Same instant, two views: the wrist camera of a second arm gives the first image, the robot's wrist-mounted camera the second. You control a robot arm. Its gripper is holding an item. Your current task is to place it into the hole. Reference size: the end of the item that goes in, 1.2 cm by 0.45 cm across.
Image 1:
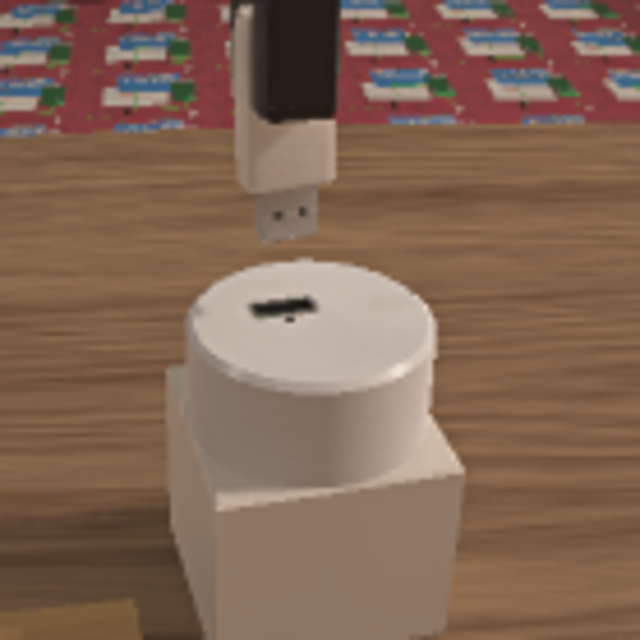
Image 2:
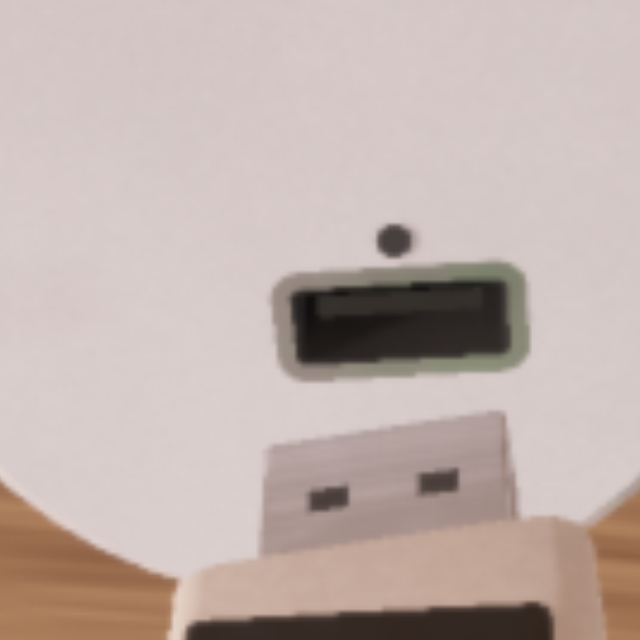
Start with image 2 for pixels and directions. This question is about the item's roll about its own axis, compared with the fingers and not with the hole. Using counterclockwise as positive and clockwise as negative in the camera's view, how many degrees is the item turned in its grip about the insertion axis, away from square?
+6°
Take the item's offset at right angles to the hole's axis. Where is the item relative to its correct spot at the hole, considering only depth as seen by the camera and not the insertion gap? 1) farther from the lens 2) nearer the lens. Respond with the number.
2
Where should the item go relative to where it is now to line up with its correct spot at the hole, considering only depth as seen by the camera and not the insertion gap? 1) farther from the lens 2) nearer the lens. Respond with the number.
1
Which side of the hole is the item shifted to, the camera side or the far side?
The camera side, 1.5 mm.
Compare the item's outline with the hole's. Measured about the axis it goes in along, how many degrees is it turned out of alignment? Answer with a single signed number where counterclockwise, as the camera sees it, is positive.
+6 degrees
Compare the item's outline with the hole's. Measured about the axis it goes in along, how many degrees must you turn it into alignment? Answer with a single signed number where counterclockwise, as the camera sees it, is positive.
-6 degrees
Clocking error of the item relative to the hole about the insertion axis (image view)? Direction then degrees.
CCW 6 deg
